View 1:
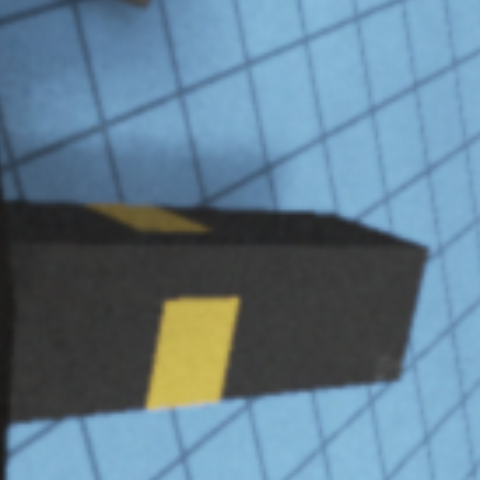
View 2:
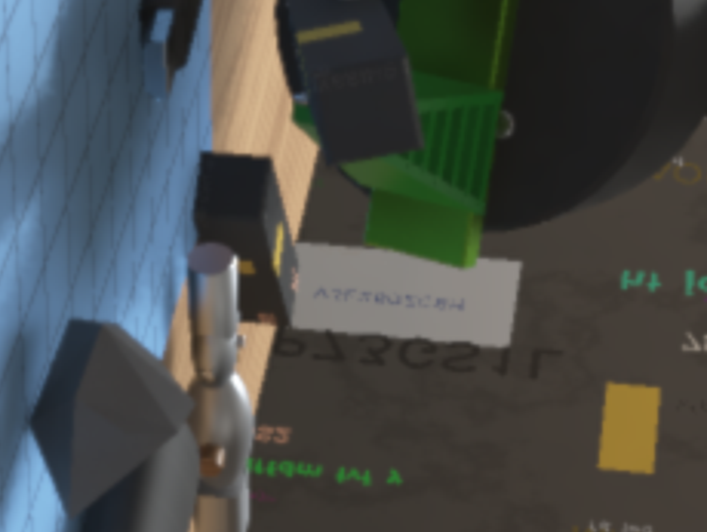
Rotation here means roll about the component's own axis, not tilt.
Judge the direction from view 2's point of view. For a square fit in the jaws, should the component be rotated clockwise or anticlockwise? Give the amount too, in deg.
19° clockwise
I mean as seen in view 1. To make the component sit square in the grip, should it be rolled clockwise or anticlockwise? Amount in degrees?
19° anticlockwise
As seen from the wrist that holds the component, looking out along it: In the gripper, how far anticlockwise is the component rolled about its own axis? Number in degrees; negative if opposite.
-19
